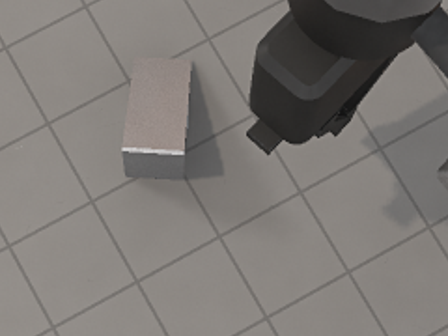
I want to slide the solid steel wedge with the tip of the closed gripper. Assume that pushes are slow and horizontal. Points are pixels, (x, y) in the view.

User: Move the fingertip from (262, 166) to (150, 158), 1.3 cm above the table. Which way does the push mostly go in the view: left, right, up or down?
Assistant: left

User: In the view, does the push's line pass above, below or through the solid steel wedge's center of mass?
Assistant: Below it

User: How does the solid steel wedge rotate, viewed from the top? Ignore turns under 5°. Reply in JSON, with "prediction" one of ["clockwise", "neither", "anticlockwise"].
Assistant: {"prediction": "clockwise"}
